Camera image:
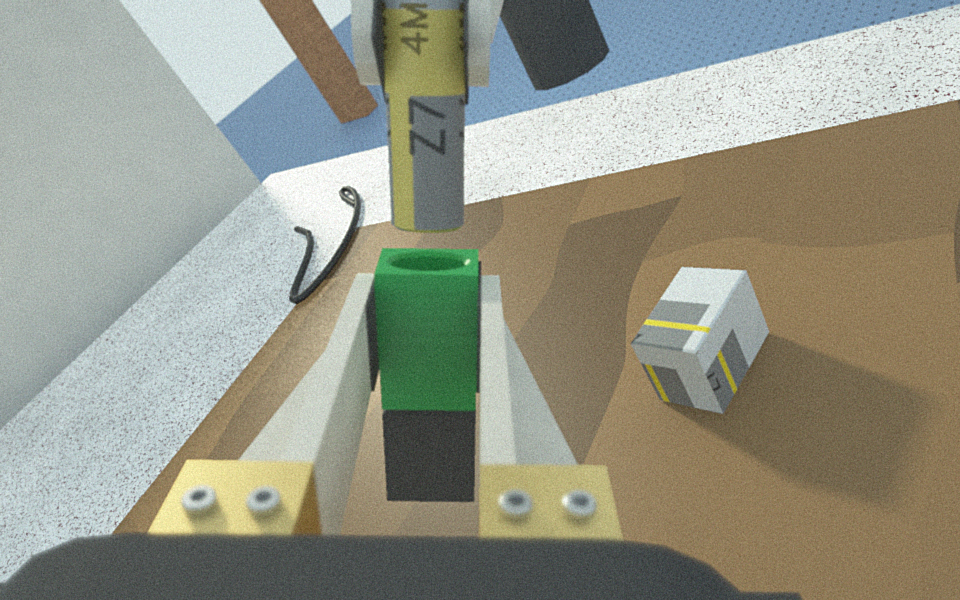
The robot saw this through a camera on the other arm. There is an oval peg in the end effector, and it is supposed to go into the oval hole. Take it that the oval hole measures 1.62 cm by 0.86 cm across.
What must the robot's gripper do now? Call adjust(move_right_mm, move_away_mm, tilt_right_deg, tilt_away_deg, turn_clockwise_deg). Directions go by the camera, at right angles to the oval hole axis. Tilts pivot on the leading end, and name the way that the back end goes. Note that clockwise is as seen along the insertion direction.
adjust(0.0, 0.0, 0, 0, 0)
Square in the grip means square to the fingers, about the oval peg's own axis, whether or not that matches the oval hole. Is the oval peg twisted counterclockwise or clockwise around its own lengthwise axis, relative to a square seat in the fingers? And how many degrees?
0°
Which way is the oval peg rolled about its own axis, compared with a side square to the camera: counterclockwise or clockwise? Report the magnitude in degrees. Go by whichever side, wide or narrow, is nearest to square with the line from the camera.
Clockwise, 4°
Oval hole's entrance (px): [428, 261]
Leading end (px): [427, 228]
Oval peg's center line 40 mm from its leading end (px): [423, 25]
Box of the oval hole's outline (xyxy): [390, 253, 465, 269]
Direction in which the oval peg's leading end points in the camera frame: [-0.02, 0.89, 0.45]
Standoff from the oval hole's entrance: 7.6 mm
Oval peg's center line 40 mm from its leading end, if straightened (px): [423, 25]
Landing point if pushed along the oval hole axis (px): [428, 261]
